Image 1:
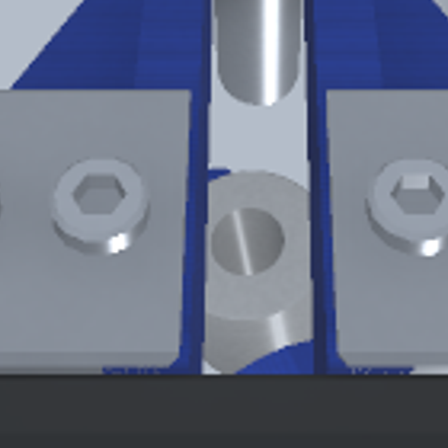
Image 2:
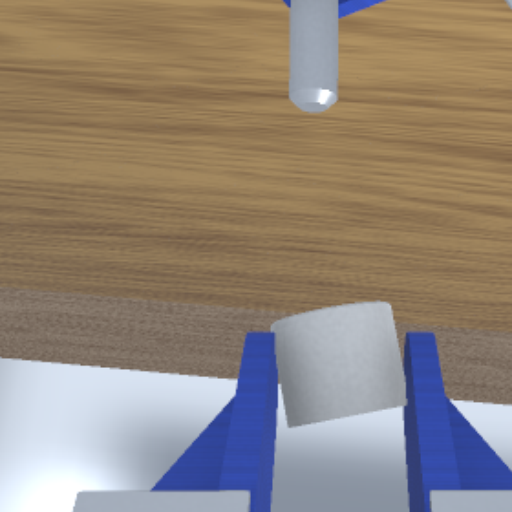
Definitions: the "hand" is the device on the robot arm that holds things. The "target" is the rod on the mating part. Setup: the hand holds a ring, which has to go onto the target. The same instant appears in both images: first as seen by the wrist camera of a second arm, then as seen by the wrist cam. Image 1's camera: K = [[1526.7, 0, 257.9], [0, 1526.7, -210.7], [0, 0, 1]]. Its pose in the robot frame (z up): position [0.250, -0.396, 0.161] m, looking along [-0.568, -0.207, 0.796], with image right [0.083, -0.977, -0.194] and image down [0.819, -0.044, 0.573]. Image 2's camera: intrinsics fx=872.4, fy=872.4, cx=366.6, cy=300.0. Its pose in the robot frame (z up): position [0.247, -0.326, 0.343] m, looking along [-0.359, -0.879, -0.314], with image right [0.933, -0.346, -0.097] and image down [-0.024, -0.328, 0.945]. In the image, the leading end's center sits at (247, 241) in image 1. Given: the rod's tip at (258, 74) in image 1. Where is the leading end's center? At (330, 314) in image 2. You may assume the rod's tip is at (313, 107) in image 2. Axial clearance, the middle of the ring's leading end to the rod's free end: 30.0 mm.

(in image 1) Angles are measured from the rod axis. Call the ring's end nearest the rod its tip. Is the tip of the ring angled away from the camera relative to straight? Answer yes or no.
yes
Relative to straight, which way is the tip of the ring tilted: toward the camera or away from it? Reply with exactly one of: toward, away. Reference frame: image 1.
away
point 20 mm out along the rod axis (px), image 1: (258, 167)
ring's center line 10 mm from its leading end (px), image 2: (344, 387)
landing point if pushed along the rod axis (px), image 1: (245, 112)
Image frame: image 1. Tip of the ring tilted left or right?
Left
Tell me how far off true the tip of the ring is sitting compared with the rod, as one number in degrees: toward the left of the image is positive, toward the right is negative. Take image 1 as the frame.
5.8°
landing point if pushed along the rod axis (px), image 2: (331, 100)
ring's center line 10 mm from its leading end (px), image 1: (257, 289)
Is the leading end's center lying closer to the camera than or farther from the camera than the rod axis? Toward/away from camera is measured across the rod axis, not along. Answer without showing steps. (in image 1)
closer
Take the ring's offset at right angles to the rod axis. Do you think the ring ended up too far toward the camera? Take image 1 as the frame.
Yes
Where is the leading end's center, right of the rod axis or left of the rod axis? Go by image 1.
left
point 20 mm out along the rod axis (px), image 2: (312, 245)
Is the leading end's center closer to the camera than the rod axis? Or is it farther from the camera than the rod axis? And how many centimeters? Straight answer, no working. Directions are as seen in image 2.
closer, 0.3 cm
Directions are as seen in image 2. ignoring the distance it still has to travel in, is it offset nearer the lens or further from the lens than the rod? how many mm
nearer the lens, 3 mm
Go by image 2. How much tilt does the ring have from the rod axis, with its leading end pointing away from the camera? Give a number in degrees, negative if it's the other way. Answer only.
-0.8
